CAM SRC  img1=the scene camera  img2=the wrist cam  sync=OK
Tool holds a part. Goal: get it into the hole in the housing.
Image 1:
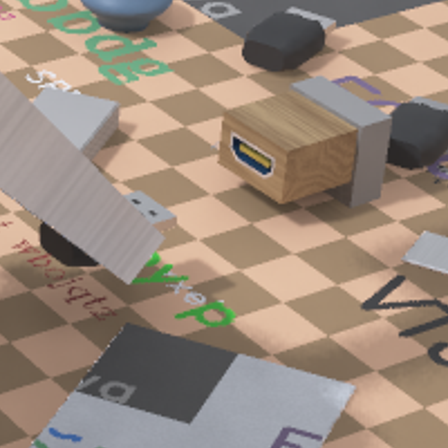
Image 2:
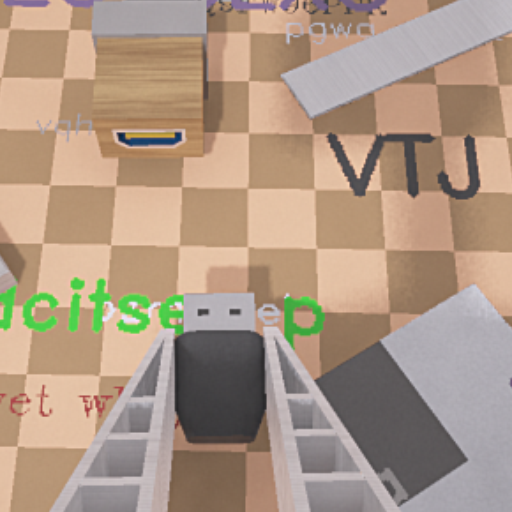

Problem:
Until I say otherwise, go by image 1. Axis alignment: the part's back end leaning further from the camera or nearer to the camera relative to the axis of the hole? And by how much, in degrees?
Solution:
0°
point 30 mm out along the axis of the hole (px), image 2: (146,256)
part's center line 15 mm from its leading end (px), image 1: (106,228)
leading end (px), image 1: (158,211)
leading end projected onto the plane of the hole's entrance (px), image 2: (217,126)

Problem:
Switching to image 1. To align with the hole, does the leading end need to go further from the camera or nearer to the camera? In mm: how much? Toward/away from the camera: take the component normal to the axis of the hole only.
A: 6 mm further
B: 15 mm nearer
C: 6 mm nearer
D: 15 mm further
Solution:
D

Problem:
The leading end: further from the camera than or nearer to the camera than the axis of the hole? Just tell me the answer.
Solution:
nearer
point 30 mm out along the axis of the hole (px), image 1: (154,187)
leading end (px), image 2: (219,296)
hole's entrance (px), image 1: (251,157)

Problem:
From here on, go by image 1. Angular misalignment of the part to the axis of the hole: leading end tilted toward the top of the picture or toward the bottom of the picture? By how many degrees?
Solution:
0°
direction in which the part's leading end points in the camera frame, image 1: [0.84, -0.27, 0.47]
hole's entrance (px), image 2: (150,139)
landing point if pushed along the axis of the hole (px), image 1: (295,167)
